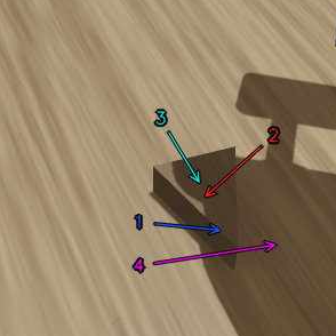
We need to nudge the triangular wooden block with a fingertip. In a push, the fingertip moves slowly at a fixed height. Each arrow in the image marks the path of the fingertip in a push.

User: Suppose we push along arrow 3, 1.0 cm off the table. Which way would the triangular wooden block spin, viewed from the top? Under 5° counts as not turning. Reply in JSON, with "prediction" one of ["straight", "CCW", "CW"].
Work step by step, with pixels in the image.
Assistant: The push goes from [168, 132] to [198, 181].
In the image, it goes mostly down.
The center of mass is at [206, 197].
The push's line passes through the center of mass.
Pushing down, through the center of mass, slides it with almost no turn.
Answer: {"prediction": "straight"}
